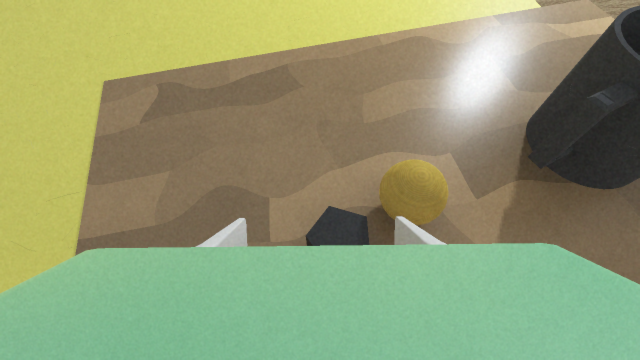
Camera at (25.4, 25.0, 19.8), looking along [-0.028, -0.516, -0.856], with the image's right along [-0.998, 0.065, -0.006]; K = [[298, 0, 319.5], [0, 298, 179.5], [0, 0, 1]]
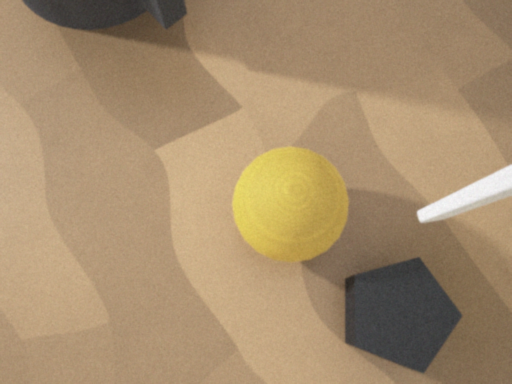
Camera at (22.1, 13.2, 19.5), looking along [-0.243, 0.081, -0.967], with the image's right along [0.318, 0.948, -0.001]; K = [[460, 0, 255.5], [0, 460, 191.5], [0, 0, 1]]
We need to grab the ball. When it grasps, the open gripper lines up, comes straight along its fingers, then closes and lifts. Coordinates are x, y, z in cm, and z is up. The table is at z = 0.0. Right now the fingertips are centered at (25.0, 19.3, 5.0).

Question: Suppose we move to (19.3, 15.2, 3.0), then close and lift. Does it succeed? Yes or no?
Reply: Yes
